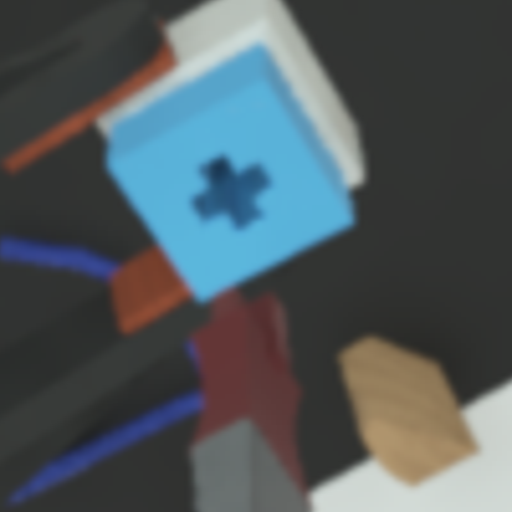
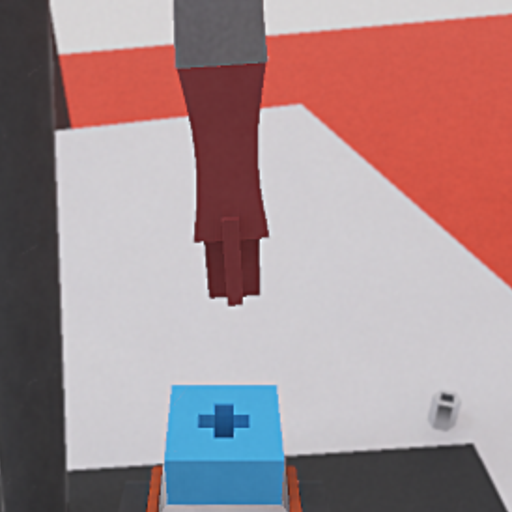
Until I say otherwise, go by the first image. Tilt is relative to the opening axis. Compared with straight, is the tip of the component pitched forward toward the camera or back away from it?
The tip is pitched back away from the camera.
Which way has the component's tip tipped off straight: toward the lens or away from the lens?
Away from the lens, by 4°.
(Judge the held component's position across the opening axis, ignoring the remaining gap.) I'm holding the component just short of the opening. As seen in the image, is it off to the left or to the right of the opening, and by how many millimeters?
To the right, 0.8 mm
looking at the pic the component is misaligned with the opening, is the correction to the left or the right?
to the left
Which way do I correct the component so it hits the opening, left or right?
left
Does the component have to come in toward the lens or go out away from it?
in
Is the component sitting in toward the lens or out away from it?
out
